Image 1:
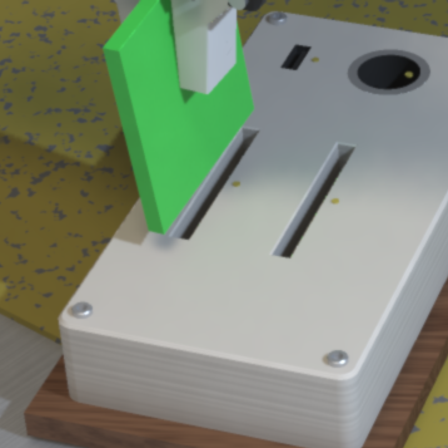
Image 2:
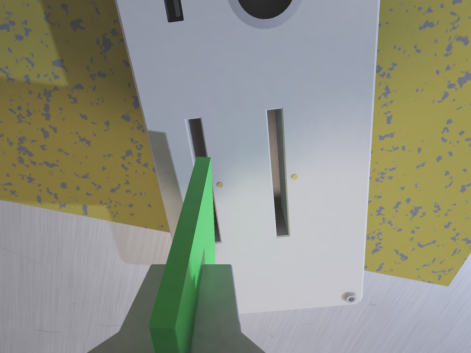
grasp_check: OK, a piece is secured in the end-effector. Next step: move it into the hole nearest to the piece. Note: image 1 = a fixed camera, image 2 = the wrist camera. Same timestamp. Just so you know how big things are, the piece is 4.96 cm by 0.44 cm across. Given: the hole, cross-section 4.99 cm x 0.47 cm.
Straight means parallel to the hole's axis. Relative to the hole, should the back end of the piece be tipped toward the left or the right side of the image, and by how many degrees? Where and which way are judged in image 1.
Toward the right side, 6 degrees

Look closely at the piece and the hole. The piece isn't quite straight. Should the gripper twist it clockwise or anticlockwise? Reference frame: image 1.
anticlockwise

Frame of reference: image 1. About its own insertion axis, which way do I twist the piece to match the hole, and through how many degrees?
Counterclockwise, through 7 degrees.

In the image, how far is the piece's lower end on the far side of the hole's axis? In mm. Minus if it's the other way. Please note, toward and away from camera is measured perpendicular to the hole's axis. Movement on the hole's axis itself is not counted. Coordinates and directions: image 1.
-7.7

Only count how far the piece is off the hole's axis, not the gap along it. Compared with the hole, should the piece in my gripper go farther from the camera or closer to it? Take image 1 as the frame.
It should go farther from the camera.

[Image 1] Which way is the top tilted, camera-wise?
Toward the camera.

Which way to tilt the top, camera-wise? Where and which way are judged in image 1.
Away from the camera.
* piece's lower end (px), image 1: (202, 169)
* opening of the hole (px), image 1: (215, 181)
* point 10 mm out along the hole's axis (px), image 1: (213, 148)
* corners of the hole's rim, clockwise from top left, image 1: (241, 126), (258, 129), (188, 238), (170, 235)
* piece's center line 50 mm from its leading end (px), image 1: (166, 7)
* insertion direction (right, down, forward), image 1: [0.02, 0.75, 0.66]
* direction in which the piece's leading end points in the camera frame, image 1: [0.11, 0.68, 0.73]
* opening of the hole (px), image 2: (204, 186)
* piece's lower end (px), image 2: (207, 219)
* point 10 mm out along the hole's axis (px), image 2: (202, 199)
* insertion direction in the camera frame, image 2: [0.00, -0.42, 0.91]
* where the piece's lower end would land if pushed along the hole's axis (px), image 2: (209, 206)
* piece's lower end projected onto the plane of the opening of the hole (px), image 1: (205, 199)

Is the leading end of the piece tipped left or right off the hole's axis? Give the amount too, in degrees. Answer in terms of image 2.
right, 1 degree

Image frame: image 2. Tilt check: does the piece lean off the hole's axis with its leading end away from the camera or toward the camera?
toward

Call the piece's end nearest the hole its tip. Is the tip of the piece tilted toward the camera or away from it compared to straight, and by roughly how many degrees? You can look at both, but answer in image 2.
Toward the camera, 8°
